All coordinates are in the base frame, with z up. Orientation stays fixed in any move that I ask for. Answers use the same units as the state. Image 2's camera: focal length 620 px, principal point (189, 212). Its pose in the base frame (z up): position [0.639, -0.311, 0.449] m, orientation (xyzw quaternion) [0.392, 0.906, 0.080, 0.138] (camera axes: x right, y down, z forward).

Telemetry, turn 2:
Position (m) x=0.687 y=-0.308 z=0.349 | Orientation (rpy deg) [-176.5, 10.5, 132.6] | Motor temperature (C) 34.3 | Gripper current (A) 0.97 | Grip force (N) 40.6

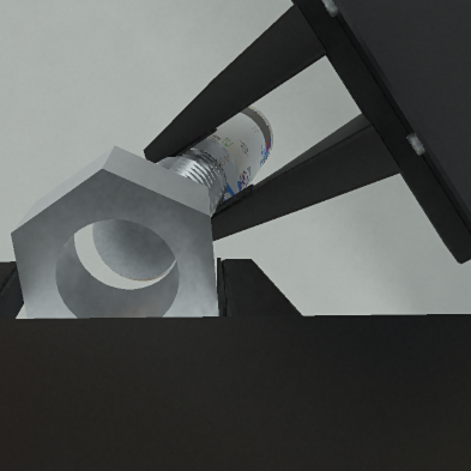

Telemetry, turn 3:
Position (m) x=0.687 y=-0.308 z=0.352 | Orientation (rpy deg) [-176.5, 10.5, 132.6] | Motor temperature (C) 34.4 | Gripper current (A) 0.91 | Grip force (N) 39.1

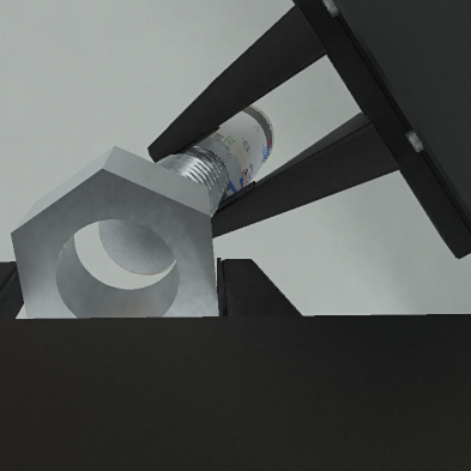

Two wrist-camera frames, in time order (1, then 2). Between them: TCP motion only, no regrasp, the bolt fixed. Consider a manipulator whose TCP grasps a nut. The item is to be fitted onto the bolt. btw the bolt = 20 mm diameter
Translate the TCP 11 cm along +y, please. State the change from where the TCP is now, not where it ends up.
x=0.000 y=0.110 z=0.000
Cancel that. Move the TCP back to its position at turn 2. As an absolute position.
x=0.687 y=-0.308 z=0.349
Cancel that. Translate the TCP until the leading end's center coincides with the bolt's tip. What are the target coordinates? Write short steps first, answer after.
Now at x=0.687 y=-0.308 z=0.352
Move by x=0.001 y=0.001 z=-0.010
x: 0.687 + 0.001 = 0.688
y: -0.308 + 0.001 = -0.307
z: 0.352 - 0.010 = 0.342
Answer: x=0.688 y=-0.307 z=0.342
